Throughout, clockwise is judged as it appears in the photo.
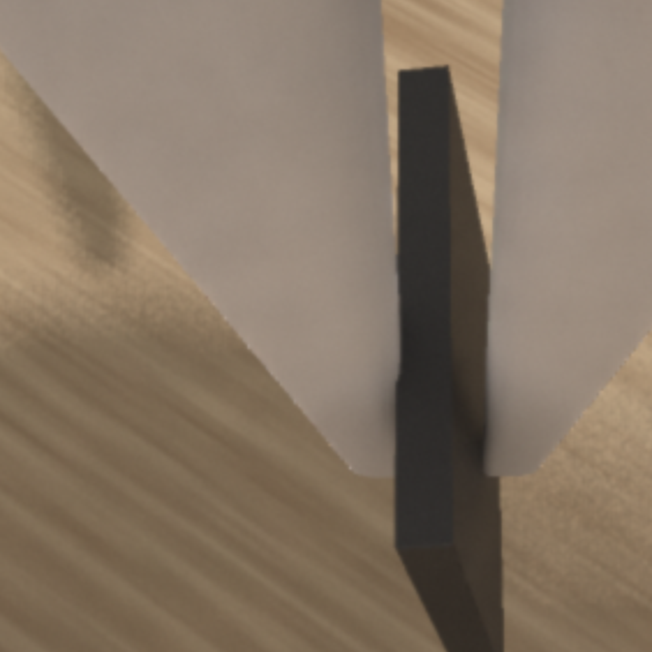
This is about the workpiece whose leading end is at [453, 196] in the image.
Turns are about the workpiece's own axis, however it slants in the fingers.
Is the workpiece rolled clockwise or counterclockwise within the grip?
counterclockwise
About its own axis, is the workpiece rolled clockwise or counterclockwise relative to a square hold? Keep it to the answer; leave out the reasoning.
counterclockwise
